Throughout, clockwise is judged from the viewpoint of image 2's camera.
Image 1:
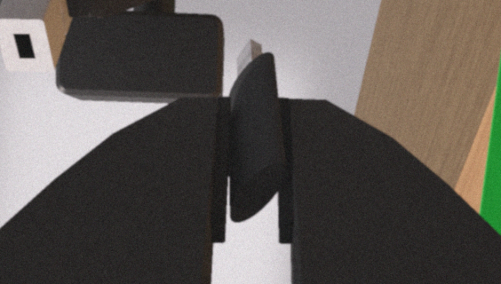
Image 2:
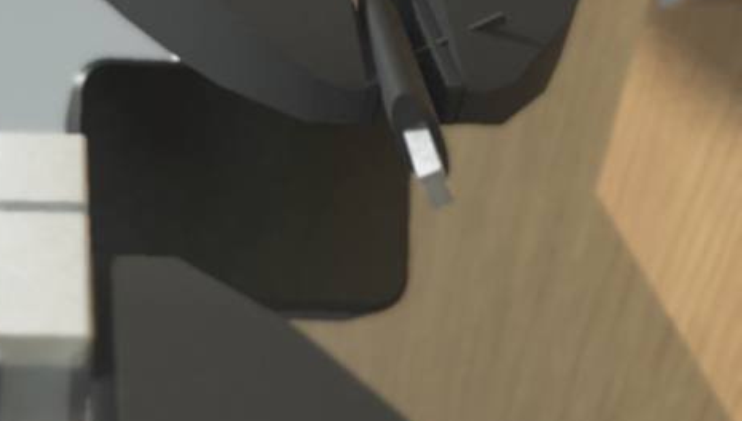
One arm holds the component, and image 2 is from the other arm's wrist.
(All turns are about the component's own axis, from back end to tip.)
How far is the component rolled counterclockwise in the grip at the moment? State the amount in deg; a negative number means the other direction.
+30.8

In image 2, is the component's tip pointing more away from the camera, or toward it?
Toward
